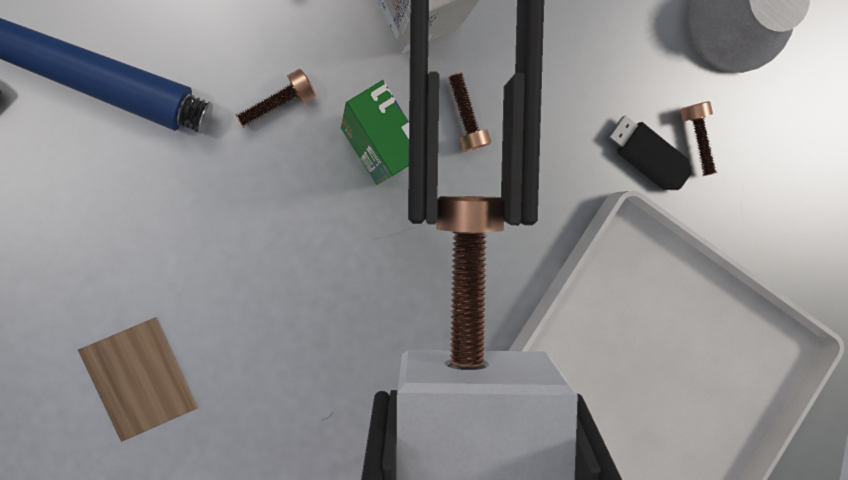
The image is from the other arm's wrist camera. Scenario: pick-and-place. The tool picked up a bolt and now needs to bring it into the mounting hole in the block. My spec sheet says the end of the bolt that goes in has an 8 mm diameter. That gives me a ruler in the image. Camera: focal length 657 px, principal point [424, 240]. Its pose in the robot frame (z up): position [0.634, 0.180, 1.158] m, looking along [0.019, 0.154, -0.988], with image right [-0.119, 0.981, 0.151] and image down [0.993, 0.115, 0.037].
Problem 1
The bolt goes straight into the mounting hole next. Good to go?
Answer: Yes. It's lined up and straight, so push it straight in.

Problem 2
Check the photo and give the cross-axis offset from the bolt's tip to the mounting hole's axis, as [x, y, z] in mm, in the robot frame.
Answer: [0.0, 0.0, 0.2]

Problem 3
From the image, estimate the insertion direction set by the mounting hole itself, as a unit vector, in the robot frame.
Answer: [0.99, 0.12, -0.06]

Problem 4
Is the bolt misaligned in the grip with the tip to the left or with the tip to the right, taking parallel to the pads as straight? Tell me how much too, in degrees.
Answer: 0°

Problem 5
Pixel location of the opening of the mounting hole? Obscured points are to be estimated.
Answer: [466, 363]

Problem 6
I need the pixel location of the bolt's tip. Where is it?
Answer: [466, 362]

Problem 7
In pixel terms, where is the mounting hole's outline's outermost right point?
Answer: [485, 364]

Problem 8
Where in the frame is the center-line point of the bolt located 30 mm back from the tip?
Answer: [469, 231]

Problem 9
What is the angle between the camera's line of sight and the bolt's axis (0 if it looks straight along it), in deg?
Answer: 74°

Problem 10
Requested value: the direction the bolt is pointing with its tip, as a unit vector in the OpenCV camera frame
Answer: [-0.02, 1.00, 0.09]

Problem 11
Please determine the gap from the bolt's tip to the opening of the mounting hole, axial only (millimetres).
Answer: 0 mm

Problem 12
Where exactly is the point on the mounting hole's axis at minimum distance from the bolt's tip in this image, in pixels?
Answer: [466, 363]

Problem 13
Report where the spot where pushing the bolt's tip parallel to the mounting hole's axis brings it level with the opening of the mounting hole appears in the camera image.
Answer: [466, 363]
